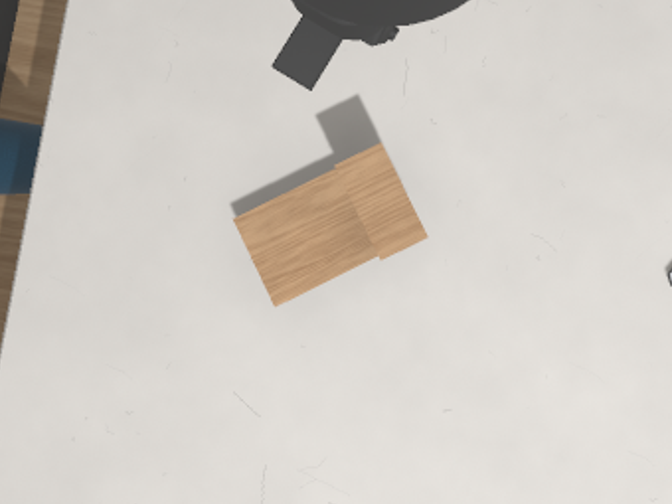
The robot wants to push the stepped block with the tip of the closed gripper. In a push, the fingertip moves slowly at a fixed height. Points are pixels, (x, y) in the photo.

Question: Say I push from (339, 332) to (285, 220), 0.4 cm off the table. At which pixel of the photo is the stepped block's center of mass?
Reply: (350, 215)

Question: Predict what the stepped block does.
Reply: It slides, and turns clockwise by about 50° (seen from above).
